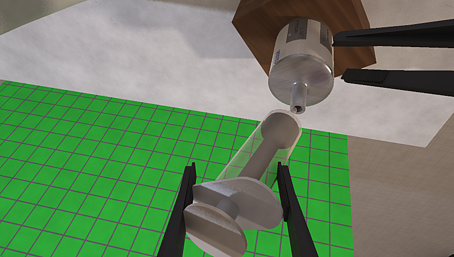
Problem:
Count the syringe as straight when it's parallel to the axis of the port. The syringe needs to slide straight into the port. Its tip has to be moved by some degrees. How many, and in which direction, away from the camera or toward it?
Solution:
15 degrees, toward the camera.
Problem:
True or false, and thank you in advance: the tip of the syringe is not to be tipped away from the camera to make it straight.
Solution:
True
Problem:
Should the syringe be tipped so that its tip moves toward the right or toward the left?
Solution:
Its tip should move toward the left.
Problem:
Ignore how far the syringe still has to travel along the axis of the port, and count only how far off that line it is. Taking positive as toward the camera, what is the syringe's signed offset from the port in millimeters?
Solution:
+2.4 mm
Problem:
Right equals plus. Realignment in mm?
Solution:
2.4 mm
